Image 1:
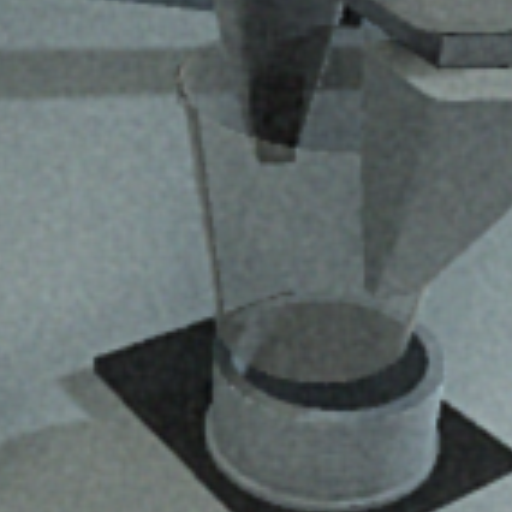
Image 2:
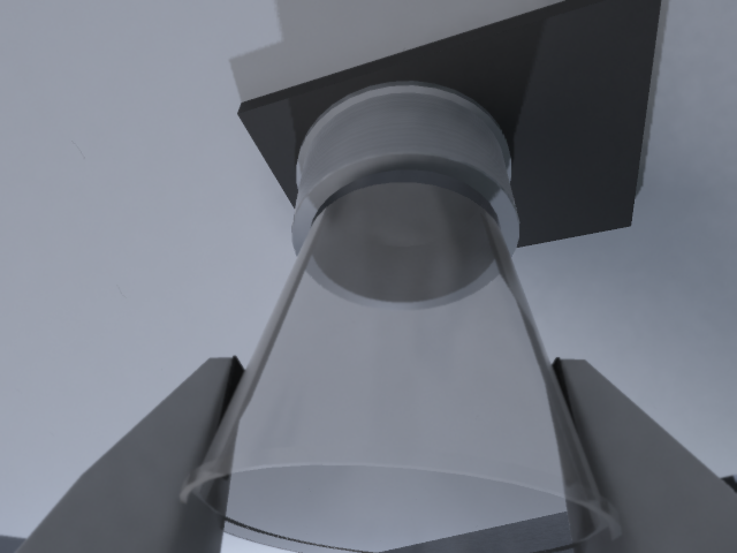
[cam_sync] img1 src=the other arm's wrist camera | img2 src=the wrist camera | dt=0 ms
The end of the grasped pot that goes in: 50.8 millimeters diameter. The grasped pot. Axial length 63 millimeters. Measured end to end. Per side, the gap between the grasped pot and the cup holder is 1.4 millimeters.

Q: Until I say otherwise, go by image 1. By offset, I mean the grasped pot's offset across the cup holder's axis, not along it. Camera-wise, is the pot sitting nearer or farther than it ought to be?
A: nearer
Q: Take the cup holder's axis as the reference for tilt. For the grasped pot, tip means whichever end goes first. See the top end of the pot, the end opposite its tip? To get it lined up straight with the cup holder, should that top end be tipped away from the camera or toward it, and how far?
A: Away from the camera, 3 degrees.
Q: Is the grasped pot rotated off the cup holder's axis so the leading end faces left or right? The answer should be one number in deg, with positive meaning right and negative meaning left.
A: -1
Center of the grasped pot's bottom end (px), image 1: (312, 323)
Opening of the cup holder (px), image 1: (329, 351)
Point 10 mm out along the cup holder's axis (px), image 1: (332, 320)
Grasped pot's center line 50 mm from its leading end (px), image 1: (333, 139)
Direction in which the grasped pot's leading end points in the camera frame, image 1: [-0.03, 0.72, 0.70]
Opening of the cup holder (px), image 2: (403, 246)
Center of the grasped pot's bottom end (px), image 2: (403, 259)
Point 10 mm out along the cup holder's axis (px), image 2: (404, 273)
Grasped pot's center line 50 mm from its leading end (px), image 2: (395, 455)
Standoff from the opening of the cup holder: 10 mm
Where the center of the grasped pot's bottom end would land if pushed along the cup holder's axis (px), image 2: (403, 231)
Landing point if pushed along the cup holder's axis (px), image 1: (309, 355)
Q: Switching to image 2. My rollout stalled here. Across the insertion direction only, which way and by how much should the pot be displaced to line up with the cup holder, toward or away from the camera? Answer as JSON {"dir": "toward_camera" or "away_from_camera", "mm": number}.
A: {"dir": "away_from_camera", "mm": 6}
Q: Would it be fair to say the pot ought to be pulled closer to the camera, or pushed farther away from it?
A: pushed
